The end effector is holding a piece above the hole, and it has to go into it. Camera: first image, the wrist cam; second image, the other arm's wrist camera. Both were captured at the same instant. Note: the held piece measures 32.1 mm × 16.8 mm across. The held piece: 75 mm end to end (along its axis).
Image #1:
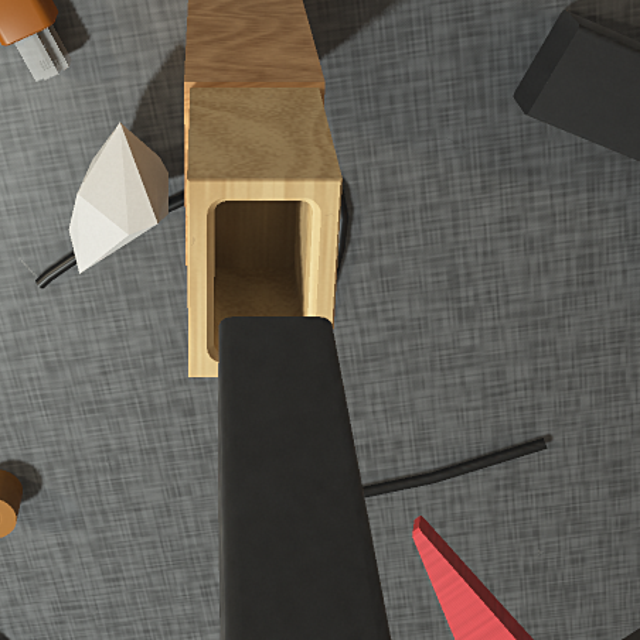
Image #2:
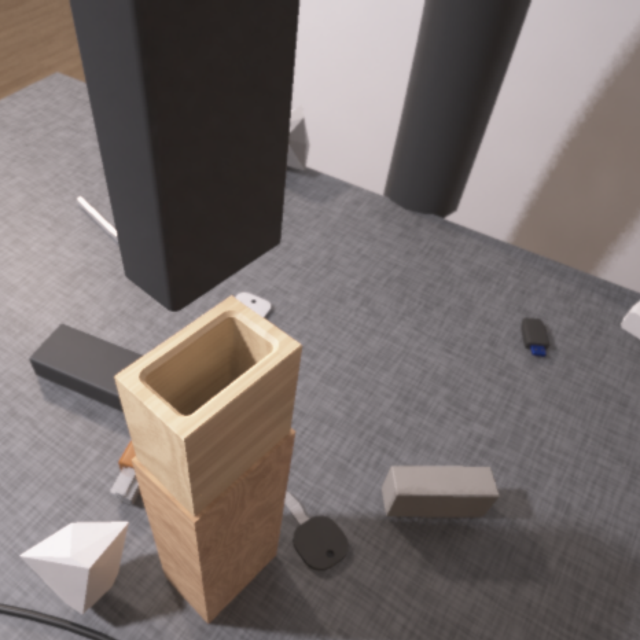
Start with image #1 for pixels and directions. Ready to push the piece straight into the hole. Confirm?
Yes. It's lined up and straight, so slide it straight in.
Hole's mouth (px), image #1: (262, 283)
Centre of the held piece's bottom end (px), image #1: (273, 404)
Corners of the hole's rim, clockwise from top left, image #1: (214, 204), (313, 204), (306, 357), (213, 357)
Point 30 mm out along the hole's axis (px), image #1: (271, 385)
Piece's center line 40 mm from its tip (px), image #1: (292, 618)
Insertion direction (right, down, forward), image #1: [0.00, -0.41, 0.91]
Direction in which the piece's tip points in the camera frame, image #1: [0.00, -0.41, 0.91]
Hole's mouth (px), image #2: (210, 359)
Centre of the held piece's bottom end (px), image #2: (204, 256)
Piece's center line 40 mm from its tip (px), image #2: (194, 60)
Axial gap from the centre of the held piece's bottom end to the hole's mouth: 34.7 mm
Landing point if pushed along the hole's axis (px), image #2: (210, 359)
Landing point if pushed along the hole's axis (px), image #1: (262, 283)
